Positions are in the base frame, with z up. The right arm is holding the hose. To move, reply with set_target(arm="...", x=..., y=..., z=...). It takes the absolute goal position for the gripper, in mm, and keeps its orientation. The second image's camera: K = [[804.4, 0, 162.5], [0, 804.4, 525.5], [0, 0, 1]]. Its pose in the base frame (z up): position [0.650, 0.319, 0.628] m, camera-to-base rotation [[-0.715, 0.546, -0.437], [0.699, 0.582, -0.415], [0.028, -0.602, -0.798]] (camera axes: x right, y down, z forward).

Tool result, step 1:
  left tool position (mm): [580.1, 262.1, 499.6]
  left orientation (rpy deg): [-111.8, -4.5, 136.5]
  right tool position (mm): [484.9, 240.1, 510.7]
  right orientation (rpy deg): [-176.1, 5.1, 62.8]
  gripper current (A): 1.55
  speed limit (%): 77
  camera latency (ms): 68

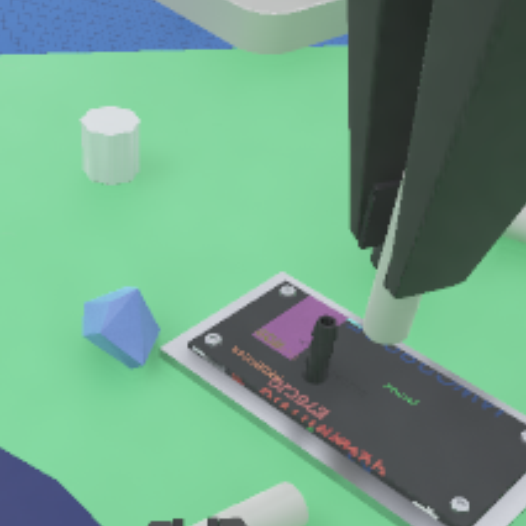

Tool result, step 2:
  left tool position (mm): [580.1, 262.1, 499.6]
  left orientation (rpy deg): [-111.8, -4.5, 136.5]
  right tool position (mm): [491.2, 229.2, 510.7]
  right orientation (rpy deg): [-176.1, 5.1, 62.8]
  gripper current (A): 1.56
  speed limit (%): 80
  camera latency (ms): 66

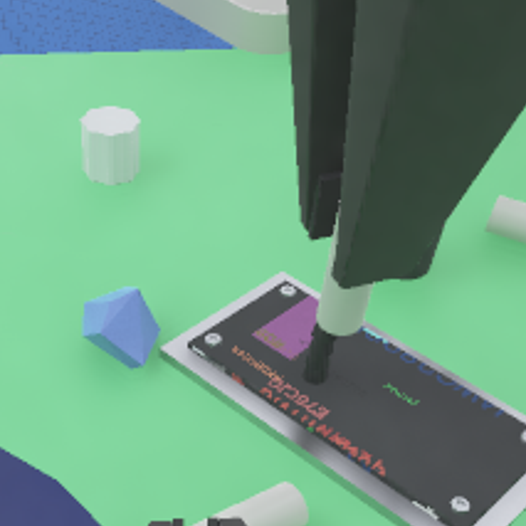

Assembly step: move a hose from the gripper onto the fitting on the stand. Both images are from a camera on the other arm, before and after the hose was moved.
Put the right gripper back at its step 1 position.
set_target(arm="right", x=484.9, y=240.1, z=510.7)
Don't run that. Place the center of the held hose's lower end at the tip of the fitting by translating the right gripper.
set_target(arm="right", x=491.6, y=225.9, z=508.2)
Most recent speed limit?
80%
